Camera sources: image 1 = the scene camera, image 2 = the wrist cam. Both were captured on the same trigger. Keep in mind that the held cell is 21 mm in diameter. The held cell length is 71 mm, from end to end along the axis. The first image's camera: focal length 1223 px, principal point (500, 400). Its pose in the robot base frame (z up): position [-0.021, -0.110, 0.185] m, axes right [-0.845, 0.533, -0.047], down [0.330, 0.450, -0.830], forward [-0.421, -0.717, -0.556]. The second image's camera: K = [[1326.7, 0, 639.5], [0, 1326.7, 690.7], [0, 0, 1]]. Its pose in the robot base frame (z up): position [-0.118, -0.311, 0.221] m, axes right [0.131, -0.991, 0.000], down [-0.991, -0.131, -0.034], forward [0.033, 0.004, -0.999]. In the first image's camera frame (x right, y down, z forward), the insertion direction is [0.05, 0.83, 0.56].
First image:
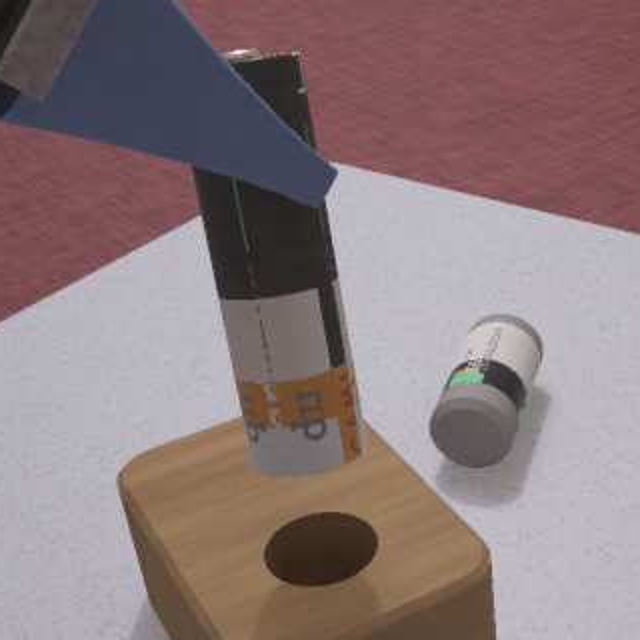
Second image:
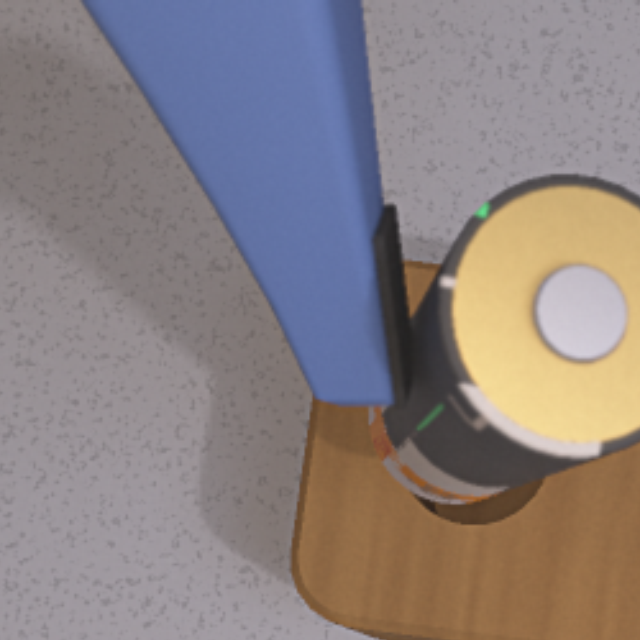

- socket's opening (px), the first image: (321, 547)
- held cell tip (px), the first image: (310, 457)
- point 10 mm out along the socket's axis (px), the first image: (314, 506)
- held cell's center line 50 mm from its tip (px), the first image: (258, 181)
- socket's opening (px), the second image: (474, 449)
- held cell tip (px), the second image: (453, 420)
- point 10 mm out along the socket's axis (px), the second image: (465, 433)
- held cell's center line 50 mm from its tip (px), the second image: (528, 357)
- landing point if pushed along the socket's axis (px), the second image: (474, 455)
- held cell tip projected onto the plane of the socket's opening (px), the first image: (325, 545)
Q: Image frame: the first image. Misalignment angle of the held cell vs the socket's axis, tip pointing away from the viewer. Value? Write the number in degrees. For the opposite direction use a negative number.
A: -17
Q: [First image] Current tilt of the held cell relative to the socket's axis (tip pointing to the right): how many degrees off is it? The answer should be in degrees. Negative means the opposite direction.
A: 1
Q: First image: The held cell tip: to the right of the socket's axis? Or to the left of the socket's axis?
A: right
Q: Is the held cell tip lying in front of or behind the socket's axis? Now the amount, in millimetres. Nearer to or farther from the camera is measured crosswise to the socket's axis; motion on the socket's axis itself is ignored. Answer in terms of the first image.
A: behind, 0.4 mm
